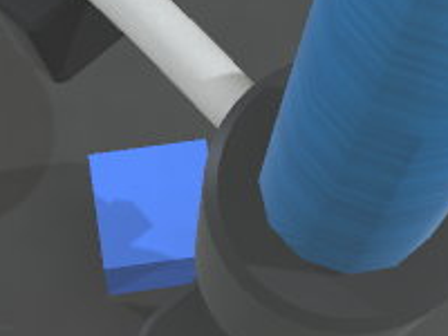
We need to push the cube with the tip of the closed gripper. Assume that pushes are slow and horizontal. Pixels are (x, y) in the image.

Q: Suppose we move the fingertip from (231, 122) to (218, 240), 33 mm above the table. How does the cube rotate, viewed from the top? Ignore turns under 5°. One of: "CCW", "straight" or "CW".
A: CW
